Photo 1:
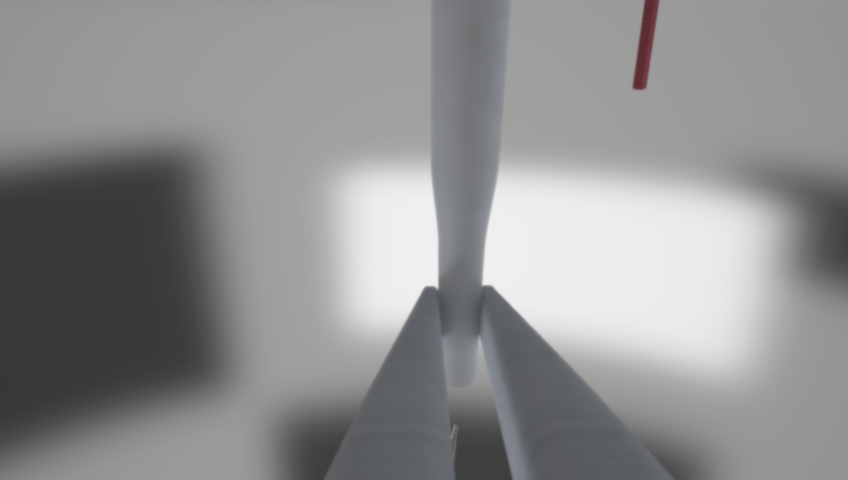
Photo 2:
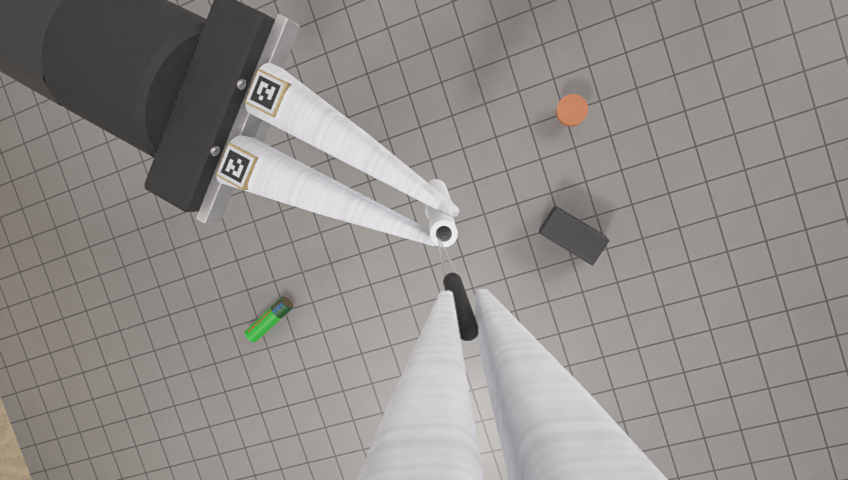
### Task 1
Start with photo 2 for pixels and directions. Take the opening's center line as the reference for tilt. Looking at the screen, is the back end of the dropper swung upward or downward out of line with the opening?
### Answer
downward

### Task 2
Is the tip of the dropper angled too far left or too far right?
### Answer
Too far left

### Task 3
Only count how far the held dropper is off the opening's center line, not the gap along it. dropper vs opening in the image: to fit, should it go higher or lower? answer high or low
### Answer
low

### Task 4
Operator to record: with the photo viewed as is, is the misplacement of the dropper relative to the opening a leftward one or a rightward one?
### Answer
Leftward
